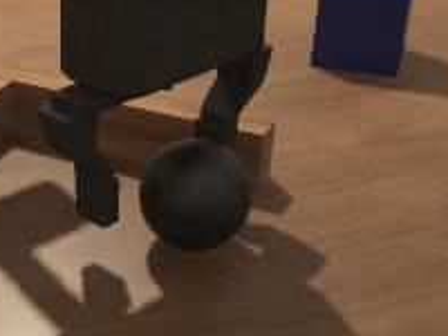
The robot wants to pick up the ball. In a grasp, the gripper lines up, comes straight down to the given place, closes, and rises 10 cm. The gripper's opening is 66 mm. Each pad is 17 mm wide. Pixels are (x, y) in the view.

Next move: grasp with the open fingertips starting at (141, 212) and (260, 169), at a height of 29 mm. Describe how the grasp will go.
It's held firmly, and lifts cleanly.
